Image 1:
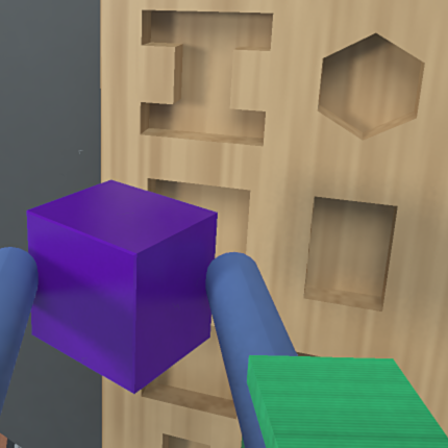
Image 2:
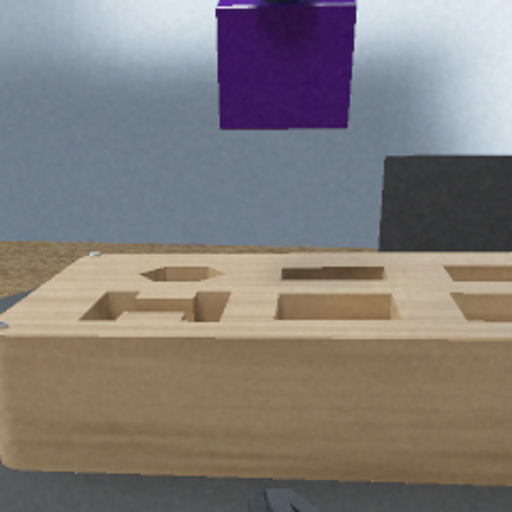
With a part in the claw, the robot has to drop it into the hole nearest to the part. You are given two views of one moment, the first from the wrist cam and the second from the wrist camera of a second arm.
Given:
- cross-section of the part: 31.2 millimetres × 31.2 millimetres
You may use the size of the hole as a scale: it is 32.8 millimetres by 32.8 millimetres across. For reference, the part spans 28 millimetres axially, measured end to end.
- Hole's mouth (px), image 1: x=195, y=232
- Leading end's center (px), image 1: x=160, y=255
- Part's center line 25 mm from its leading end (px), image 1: x=86, y=294
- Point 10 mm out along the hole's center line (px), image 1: x=187, y=244
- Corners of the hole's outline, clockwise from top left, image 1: x=147, y=178, x=250, y=190, x=243, y=286, x=145, y=270
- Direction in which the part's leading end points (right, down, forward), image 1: [0.67, -0.23, 0.70]
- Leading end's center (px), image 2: x=286, y=103
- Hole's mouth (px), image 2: x=336, y=305
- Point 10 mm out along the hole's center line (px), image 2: x=337, y=268
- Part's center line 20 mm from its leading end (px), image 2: x=288, y=18
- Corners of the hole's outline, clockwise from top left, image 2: x=278, y=293, x=392, y=293, x=401, y=320, x=274, y=319
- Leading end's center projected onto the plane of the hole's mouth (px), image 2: x=281, y=303
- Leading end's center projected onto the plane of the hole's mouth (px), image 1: x=206, y=188

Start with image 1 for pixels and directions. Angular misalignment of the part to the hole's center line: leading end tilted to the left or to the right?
Right

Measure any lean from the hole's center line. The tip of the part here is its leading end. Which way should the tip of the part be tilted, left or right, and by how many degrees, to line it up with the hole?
Left, 22 degrees

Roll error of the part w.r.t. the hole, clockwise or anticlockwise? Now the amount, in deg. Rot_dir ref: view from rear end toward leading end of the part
Clockwise, 1°

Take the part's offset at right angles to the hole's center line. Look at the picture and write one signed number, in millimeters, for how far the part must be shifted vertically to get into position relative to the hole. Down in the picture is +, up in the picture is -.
+15.1 mm

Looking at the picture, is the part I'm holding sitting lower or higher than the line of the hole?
higher
